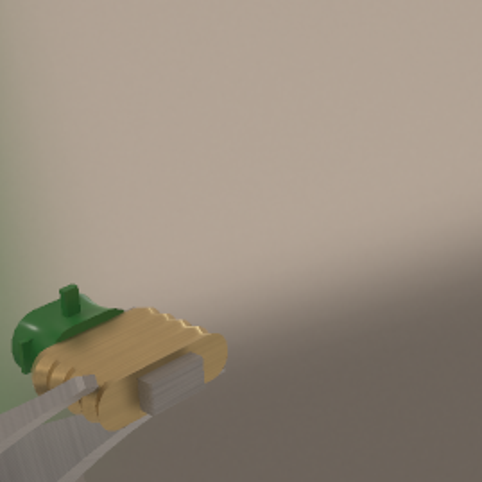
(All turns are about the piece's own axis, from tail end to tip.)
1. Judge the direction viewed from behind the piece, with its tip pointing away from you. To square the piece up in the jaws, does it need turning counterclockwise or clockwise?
counterclockwise

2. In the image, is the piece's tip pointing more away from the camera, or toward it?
toward
